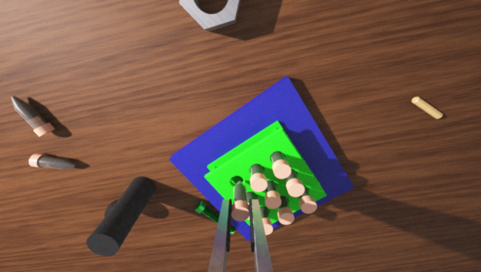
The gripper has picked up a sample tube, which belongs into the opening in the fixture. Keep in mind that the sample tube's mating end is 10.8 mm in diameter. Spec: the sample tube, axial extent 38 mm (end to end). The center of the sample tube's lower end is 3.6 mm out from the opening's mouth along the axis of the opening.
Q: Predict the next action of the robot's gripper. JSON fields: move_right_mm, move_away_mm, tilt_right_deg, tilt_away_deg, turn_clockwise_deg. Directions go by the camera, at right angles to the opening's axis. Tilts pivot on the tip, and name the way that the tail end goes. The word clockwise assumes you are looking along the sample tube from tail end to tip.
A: {"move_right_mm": -2.3, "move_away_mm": 2.4, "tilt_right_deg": -1, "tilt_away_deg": 0, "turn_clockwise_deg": 0}
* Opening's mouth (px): (237, 181)
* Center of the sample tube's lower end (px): (239, 181)
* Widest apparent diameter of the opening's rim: 13 px
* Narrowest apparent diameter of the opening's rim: 11 px
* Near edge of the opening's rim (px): (237, 176)
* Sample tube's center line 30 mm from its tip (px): (240, 206)
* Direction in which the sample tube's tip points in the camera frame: [-0.02, -0.39, 0.92]
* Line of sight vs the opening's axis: 35.7°
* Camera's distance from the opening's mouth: 18.7 cm
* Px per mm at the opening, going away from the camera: 0.9
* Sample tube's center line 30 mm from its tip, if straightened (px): (239, 206)
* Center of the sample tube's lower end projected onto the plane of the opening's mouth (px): (239, 179)
